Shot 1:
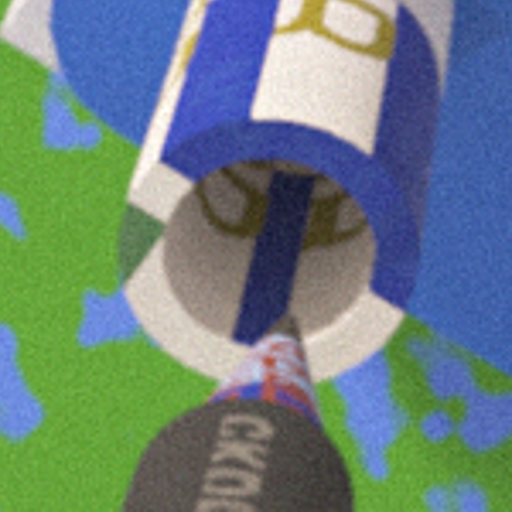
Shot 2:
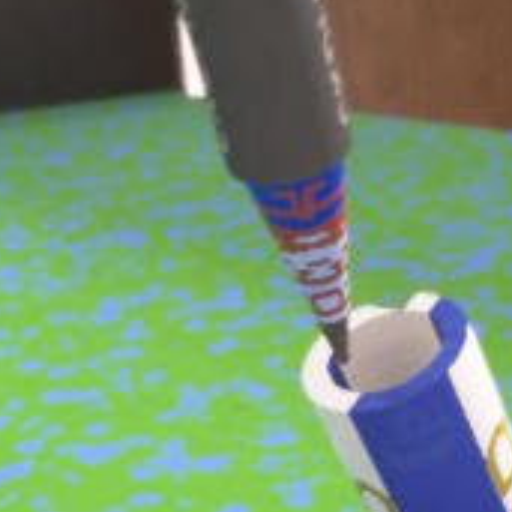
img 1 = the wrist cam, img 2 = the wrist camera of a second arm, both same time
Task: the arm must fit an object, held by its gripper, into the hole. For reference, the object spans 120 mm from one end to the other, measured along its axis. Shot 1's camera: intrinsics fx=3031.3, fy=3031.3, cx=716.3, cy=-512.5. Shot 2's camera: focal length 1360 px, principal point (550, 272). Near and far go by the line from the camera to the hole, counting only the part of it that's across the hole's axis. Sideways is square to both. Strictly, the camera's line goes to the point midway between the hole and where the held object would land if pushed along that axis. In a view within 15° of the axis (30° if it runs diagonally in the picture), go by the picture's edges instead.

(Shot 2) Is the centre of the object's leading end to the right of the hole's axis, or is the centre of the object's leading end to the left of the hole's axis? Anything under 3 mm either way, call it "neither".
left

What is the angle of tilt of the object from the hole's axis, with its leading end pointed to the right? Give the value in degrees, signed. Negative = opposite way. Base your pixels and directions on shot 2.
-9
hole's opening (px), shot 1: (268, 254)
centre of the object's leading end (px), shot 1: (289, 324)
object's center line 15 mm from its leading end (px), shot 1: (266, 409)
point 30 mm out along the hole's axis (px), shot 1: (212, 500)
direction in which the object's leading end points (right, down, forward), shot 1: [-0.04, -0.10, 0.99]
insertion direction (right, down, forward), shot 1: [-0.03, -0.26, 0.97]
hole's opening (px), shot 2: (385, 349)
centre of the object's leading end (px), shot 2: (343, 361)
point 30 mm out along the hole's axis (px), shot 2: (292, 146)
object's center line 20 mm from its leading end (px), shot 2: (308, 225)
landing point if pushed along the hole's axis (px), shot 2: (347, 368)
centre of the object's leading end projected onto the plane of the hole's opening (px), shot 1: (290, 315)
